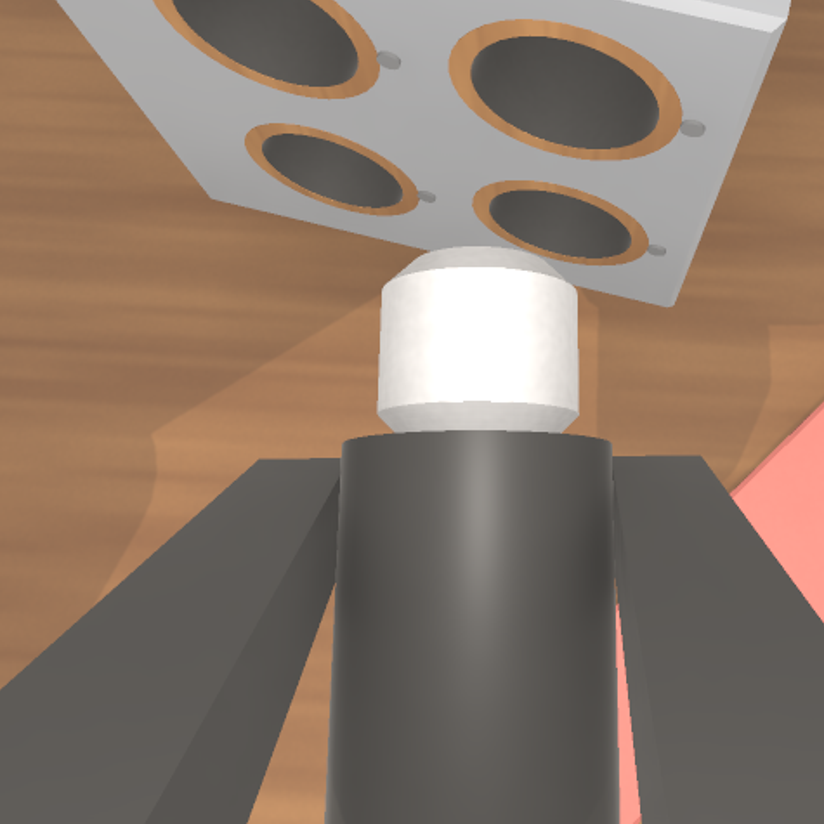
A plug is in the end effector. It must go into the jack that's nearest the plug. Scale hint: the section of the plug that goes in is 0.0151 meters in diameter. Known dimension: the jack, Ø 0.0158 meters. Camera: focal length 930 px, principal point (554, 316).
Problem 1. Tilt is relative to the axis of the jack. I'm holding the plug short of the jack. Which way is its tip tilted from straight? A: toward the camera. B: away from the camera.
A
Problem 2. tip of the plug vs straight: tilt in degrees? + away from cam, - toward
-2.7°
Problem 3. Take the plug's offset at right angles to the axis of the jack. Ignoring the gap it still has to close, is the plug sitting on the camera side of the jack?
No
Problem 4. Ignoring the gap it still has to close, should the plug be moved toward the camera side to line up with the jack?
Yes
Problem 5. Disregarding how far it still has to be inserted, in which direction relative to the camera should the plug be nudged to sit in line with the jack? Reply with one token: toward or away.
toward
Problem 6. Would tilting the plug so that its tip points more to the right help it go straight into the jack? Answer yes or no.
yes
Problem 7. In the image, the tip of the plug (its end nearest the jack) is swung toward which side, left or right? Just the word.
left
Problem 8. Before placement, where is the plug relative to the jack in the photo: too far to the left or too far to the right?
It's too far to the left.
